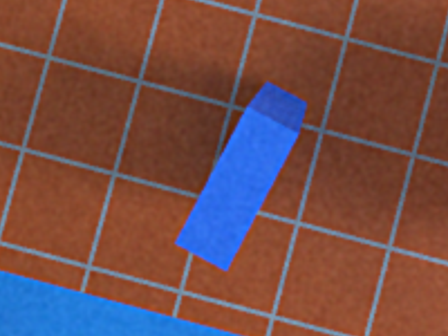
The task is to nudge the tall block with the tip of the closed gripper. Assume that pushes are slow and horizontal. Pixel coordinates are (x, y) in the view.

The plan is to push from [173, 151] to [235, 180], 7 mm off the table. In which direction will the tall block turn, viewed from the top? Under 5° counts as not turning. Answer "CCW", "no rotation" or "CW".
CCW
